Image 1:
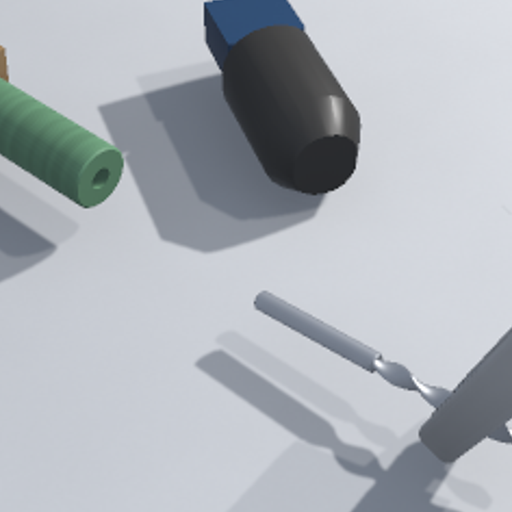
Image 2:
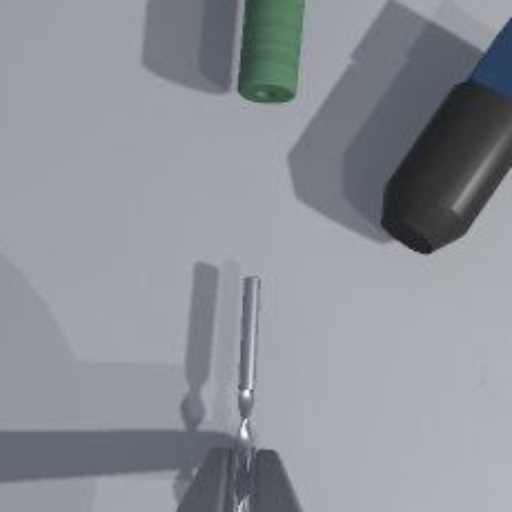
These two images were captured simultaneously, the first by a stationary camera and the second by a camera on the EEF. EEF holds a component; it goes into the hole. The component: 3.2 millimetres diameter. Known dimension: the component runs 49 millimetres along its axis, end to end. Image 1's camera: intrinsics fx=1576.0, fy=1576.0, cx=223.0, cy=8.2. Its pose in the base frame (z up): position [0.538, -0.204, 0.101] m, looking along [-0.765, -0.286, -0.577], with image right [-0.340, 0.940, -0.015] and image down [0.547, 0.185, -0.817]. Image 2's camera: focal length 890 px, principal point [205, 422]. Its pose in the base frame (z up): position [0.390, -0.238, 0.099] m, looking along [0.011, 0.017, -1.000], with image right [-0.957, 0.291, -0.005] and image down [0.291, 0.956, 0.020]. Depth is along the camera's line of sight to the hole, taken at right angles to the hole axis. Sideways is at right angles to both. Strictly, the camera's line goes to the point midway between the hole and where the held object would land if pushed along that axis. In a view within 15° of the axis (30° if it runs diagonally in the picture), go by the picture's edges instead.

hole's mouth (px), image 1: [100, 178]
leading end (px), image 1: [259, 299]
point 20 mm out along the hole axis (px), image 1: [190, 234]
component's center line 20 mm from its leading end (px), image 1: [365, 357]
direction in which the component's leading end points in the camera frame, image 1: [-0.77, -0.33, 0.55]
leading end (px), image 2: [252, 278]
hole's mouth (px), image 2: [266, 94]
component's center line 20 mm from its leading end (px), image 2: [247, 380]
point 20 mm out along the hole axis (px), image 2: [256, 200]
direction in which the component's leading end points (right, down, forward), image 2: [0.05, -1.00, 0.02]
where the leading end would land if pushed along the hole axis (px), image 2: [268, 104]
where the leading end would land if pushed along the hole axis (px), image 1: [105, 201]
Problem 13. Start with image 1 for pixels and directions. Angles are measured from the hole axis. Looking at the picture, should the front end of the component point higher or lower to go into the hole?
higher
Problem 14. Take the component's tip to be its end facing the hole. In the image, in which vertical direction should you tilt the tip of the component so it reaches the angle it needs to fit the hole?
Up
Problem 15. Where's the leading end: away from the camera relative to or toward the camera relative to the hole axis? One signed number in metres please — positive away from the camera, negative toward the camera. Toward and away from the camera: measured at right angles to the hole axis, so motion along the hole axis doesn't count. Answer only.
0.005
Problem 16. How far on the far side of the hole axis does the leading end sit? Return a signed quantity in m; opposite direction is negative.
0.005
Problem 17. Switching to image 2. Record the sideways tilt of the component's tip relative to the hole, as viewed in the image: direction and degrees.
Left, 2.4°
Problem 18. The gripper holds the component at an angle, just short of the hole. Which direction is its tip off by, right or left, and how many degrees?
Left, 2.4 degrees
